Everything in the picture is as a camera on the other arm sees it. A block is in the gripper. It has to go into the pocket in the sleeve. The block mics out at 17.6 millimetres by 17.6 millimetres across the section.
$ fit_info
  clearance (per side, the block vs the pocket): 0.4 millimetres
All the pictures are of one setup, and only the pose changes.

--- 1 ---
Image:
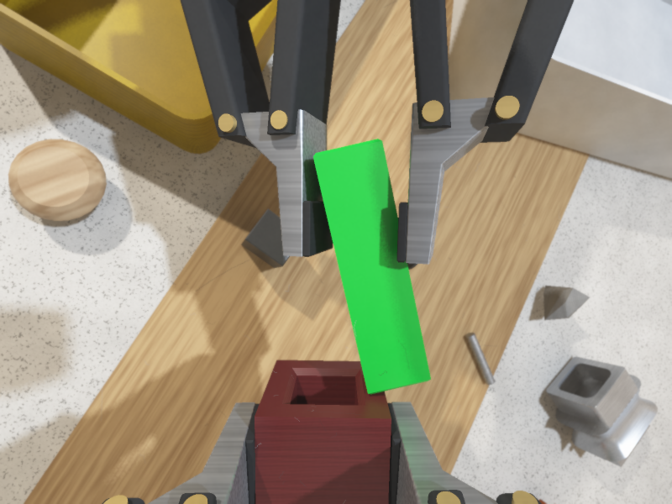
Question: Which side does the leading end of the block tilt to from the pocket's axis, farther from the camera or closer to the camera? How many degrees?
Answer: 1.9 degrees farther
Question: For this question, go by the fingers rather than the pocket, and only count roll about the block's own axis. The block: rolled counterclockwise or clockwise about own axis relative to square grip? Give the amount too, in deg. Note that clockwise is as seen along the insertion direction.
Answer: 19.2 degrees counterclockwise
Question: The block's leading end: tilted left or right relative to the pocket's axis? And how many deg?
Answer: 13.7 degrees right
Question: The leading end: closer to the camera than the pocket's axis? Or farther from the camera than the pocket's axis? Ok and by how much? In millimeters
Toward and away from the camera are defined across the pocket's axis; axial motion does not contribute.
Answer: 3.5 mm farther

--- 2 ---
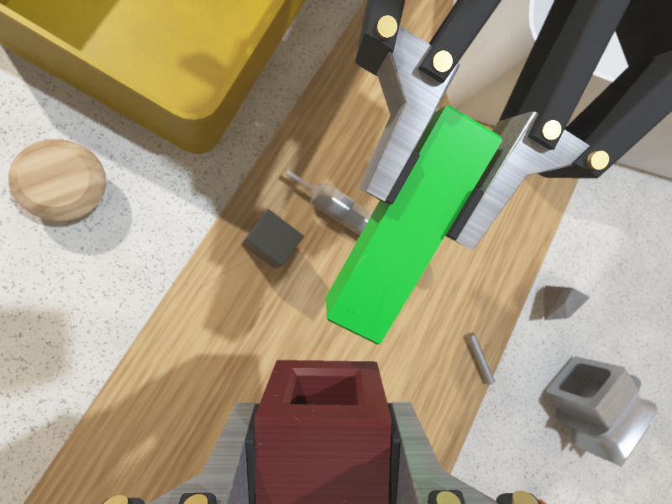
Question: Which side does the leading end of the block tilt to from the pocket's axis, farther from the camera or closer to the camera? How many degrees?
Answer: 2.7 degrees farther
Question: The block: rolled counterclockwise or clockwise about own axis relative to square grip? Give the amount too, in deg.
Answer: 0.0 degrees
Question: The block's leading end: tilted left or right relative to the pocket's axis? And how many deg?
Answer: 27.5 degrees left
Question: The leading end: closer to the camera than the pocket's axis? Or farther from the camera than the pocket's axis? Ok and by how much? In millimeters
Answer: 8.8 mm farther

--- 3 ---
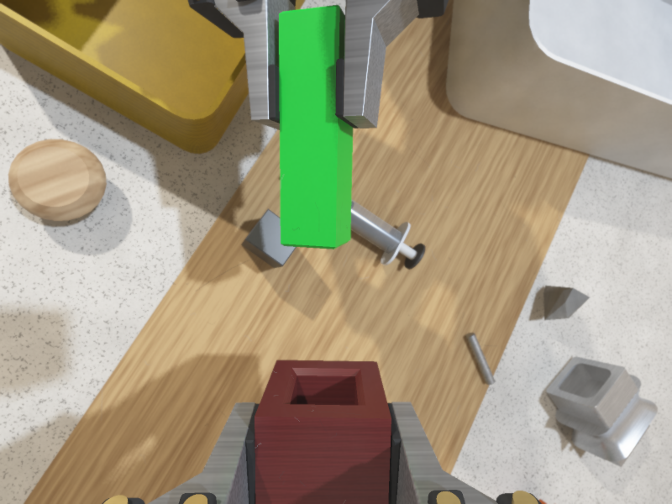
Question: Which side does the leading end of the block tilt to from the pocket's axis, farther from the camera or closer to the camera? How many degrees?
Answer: 2.2 degrees farther
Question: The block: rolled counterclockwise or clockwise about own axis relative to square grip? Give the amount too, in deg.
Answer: 0.0 degrees
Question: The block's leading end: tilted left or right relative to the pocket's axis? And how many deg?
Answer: 0.0 degrees
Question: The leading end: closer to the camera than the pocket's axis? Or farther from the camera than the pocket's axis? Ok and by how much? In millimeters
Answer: 16.8 mm farther

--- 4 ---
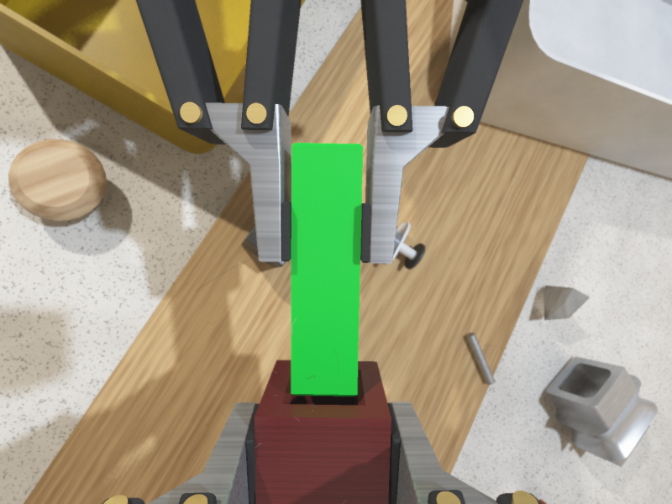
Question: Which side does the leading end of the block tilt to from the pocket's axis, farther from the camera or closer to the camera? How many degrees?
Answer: 0.0 degrees
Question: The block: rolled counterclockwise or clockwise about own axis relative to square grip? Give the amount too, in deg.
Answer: 0.0 degrees
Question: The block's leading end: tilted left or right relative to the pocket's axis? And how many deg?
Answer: 0.0 degrees
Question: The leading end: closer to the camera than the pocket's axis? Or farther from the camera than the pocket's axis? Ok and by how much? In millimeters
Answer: 0.0 mm

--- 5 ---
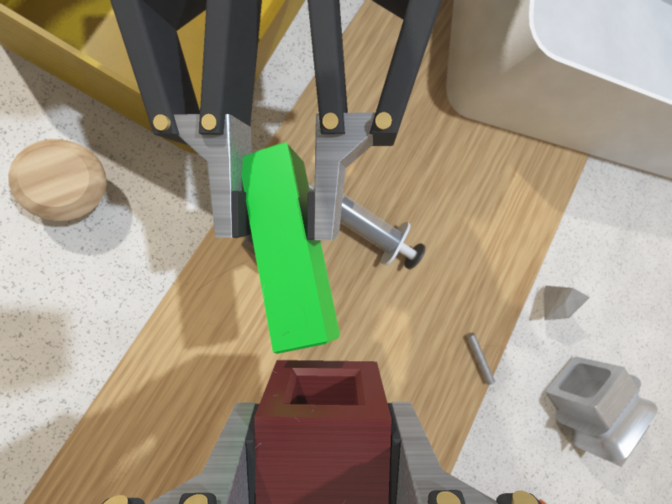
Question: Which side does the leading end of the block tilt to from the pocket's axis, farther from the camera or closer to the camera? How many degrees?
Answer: 18.0 degrees closer
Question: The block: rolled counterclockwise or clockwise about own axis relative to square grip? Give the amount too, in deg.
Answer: 8.0 degrees clockwise
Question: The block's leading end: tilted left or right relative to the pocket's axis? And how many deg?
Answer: 12.0 degrees right
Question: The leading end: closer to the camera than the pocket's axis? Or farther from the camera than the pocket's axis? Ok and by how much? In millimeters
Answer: 13.3 mm farther

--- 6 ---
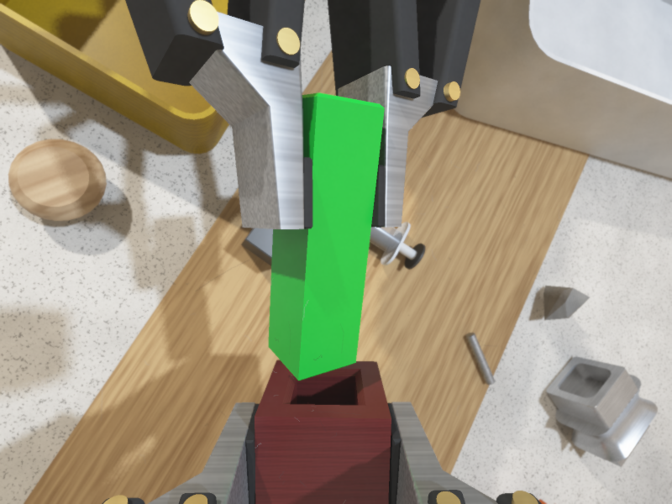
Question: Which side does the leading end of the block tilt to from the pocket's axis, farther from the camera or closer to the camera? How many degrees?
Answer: 8.2 degrees farther
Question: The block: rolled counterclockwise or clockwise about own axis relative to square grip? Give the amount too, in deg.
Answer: 0.1 degrees clockwise
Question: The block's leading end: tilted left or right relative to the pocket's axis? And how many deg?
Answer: 3.6 degrees left
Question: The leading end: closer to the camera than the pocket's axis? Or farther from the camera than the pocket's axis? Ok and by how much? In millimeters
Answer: 4.4 mm closer

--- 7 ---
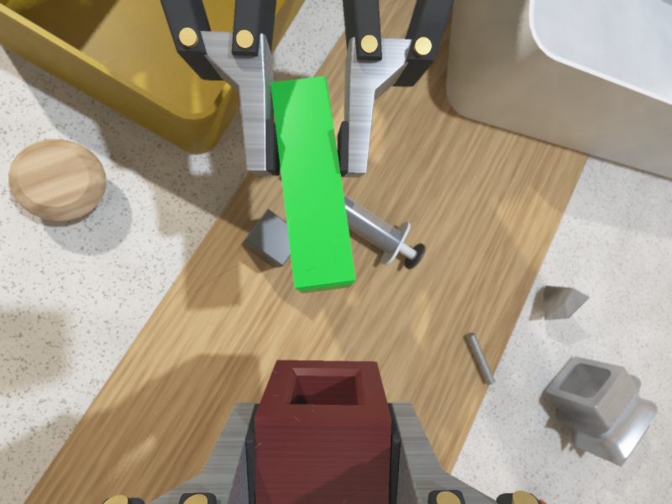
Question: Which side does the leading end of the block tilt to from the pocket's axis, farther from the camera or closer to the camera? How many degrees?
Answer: 16.9 degrees closer
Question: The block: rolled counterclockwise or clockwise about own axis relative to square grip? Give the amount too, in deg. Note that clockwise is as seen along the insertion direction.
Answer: 2.6 degrees clockwise
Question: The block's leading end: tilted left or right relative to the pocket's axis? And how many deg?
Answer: 8.1 degrees right
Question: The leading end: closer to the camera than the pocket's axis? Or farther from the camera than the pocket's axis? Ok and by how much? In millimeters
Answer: 9.8 mm farther

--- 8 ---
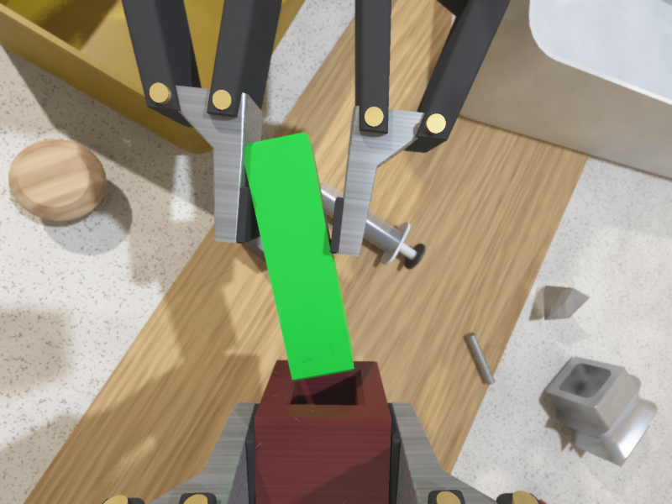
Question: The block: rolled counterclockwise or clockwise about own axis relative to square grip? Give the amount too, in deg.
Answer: 0.1 degrees counterclockwise
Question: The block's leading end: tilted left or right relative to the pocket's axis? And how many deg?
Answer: 11.9 degrees right
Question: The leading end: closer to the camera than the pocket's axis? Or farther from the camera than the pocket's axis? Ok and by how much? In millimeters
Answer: 5.2 mm farther
